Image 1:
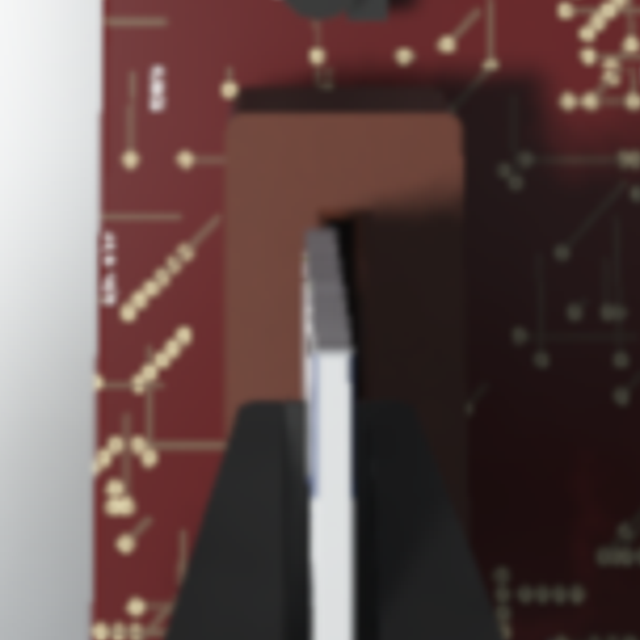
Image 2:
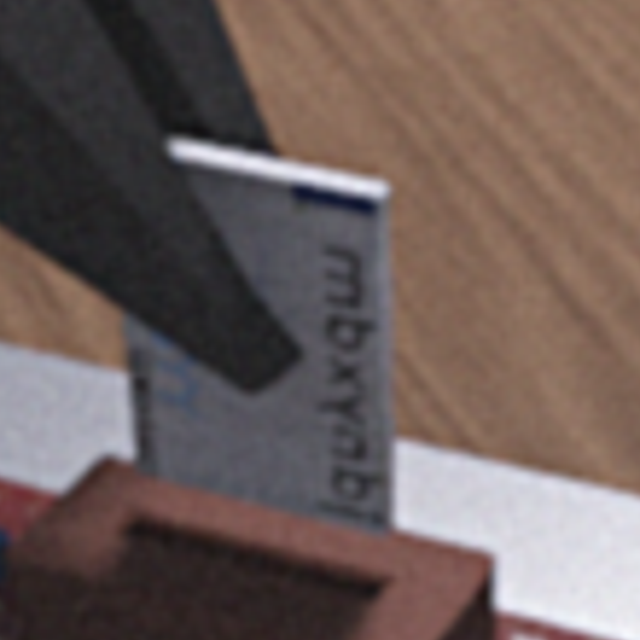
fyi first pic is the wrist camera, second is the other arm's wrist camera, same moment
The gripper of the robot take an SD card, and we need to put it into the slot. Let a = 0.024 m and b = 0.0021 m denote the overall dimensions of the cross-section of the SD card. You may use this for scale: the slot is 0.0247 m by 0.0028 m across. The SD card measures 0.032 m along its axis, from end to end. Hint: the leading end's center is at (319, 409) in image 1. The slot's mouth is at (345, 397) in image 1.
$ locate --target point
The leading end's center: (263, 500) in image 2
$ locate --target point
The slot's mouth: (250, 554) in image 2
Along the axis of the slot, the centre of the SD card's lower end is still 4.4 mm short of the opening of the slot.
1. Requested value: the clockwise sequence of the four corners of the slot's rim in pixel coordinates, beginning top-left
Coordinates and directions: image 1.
(325, 218), (363, 218), (366, 582), (327, 582)
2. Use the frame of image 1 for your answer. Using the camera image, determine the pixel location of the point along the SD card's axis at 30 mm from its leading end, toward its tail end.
(333, 576)
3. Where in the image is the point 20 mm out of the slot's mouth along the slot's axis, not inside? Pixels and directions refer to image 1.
(357, 494)
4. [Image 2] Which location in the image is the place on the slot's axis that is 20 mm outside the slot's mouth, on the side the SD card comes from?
(239, 352)
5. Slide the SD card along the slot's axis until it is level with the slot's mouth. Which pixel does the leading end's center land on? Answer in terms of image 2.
(266, 543)
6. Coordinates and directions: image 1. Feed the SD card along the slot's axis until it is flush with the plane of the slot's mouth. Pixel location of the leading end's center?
(318, 390)
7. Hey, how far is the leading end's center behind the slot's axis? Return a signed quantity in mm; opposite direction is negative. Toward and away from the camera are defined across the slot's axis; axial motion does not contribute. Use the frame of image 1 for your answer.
-0.7
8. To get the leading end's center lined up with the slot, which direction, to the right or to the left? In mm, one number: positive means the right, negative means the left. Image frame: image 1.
1.9
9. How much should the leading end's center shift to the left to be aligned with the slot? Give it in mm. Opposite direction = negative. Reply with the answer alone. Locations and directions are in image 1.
-1.9
